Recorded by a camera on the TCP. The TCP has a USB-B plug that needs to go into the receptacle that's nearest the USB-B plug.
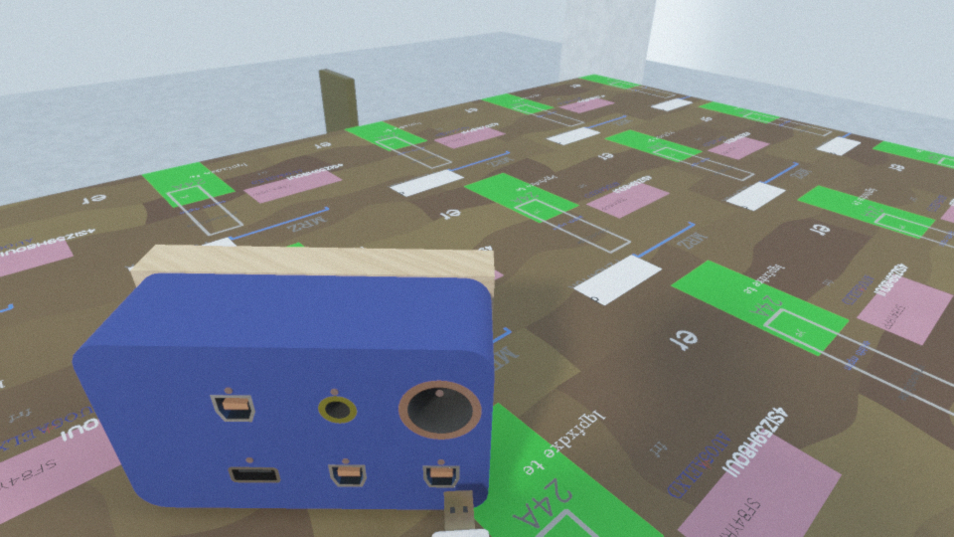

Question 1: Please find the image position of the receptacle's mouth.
(441, 476)
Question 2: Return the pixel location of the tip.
(457, 497)
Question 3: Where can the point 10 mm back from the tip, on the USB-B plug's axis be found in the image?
(459, 532)
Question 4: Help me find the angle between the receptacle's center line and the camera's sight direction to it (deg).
53 degrees
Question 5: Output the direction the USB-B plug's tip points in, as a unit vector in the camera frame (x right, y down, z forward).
[-0.08, -0.61, 0.79]
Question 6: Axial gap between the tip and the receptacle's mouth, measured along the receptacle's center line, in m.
0.006 m
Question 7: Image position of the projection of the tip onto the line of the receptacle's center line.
(440, 495)
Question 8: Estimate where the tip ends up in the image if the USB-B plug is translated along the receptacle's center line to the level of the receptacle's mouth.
(458, 478)
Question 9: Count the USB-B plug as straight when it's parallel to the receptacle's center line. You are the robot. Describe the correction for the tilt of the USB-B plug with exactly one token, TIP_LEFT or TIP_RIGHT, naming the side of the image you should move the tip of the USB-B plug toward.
TIP_RIGHT
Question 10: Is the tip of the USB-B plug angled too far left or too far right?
Too far left
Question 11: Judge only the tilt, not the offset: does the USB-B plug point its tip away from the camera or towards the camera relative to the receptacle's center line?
Towards
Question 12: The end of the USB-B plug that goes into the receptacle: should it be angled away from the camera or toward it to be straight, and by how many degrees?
Away from the camera, 5°
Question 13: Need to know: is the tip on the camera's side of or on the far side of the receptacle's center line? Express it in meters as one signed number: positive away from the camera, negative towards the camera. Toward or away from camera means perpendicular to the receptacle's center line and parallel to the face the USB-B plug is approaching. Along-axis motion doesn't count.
0.001
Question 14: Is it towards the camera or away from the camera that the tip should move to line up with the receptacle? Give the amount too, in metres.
Towards, 0.001 m
